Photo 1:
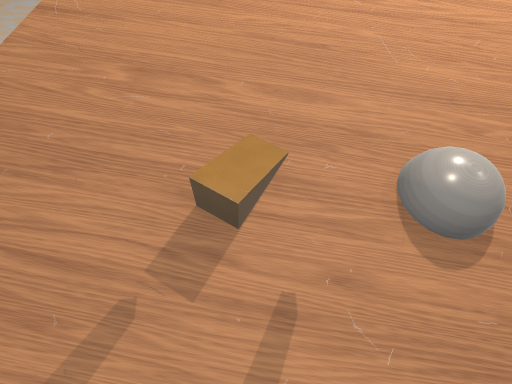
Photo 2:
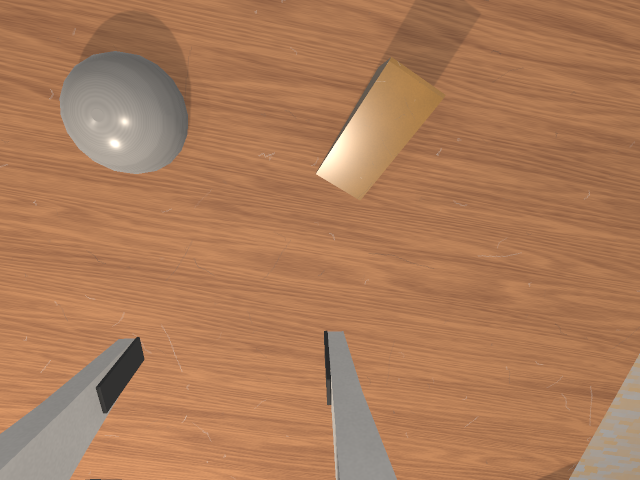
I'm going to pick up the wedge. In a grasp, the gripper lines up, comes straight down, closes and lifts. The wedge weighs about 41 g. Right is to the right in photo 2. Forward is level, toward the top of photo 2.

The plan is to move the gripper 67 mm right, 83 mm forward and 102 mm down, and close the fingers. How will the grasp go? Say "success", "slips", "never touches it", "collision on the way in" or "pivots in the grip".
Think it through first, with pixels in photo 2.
Open fingertips: (324, 106) and (439, 102)
Their height above the table: 14 mm
Way in: clear.
The fingers overlap it by 21 mm from their tips.
Width at the pads: 42 mm
Once gripped, the pads press on it about 10° from head-on.
Weight: about 41 g
Center of mass: (381, 122), 13 mm horizontally from the middle of where it's gripped
The pads can hold that.
Answer: success

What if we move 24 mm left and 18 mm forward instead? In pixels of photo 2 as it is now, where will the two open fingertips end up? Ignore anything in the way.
(60, 303) and (251, 297)

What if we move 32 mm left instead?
(51, 349) and (234, 342)

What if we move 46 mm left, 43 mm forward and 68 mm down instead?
(97, 189) and (227, 185)

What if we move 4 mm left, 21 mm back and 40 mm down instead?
(180, 334) and (313, 329)

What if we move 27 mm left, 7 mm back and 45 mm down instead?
(129, 304) and (263, 299)

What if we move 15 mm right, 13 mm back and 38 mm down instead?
(216, 321) and (353, 317)

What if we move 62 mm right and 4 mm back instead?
(317, 354) and (495, 348)

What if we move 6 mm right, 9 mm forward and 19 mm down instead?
(176, 298) and (338, 293)
